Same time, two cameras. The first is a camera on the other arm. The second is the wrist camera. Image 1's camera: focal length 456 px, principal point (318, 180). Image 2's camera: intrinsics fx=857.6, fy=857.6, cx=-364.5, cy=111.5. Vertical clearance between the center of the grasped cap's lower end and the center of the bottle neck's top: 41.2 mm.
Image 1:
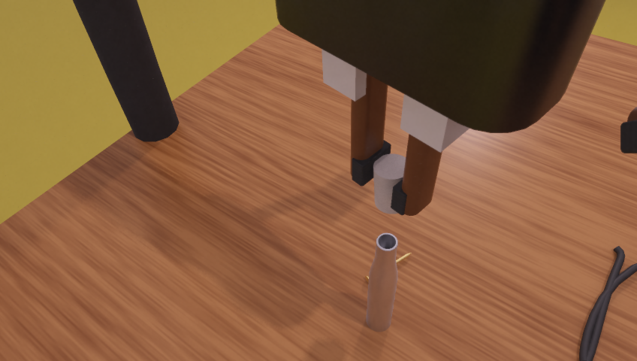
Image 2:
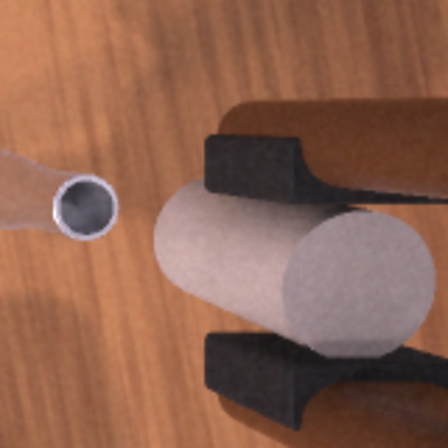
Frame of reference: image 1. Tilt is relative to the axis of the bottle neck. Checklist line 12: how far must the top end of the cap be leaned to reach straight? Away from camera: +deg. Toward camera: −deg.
-3°
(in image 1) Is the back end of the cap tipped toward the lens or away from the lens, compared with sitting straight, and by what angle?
Away from the lens, 3°
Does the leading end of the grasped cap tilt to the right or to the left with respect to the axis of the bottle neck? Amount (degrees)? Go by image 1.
4° right
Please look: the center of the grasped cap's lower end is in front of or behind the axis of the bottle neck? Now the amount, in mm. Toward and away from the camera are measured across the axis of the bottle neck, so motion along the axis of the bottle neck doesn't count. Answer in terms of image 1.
0.7 mm behind
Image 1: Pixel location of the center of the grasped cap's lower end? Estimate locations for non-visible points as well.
(392, 201)
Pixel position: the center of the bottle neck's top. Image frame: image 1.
(387, 241)
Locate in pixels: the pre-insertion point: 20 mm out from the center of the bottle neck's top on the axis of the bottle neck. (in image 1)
(389, 223)
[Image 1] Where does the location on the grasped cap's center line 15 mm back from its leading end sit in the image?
(392, 183)
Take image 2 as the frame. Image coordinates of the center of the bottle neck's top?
(86, 207)
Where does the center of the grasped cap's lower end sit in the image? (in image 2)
(214, 236)
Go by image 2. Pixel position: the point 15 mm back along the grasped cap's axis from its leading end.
(282, 260)
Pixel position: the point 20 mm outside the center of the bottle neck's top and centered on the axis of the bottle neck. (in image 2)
(142, 219)
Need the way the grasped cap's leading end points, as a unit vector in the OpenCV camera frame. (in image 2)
[0.00, -0.09, 1.00]
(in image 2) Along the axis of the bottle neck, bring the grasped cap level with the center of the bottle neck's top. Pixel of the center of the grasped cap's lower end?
(82, 208)
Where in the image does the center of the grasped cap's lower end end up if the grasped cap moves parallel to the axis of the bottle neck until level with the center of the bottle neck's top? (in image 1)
(387, 240)
